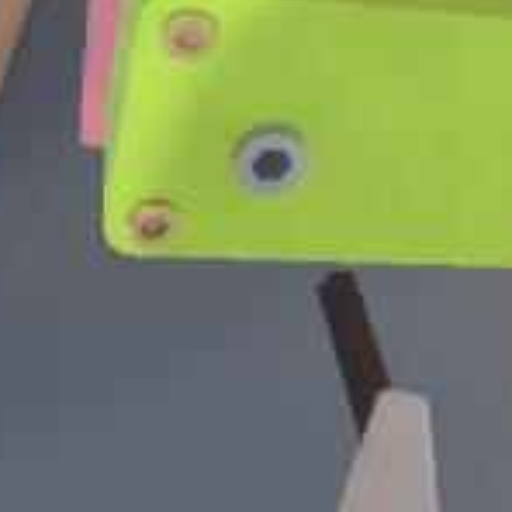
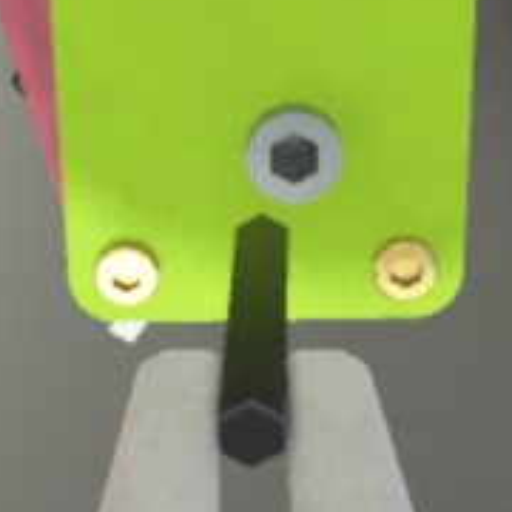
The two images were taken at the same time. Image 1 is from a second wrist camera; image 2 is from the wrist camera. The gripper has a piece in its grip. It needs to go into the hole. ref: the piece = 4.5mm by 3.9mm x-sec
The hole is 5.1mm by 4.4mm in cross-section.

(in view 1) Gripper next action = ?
Tilt the piece's tail end 4° left, pivoting on its leading end. Shift the piece 4.6 mm left and 1.9 mm away from the camera. Then guide it straight in.
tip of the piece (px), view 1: x=337, y=286
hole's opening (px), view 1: x=271, y=165
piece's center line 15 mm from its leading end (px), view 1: x=368, y=387
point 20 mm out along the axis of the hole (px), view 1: x=289, y=276
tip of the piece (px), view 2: x=262, y=240
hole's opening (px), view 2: x=294, y=158
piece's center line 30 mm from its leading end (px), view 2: x=251, y=427
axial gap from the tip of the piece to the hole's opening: 25.4 mm
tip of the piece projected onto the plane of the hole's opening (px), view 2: x=257, y=119
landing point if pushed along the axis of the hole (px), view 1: x=309, y=143
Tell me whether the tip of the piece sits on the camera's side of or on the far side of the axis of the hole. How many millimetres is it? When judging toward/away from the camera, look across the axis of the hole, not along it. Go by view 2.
camera's side, 4.0 mm
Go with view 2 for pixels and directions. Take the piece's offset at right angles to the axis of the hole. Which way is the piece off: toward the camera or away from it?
Toward the camera, 4.0 mm.
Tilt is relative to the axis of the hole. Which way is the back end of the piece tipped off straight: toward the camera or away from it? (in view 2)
The back end is tipped toward the camera.
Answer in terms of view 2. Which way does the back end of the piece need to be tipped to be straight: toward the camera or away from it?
The back end needs to be tipped away from the camera.
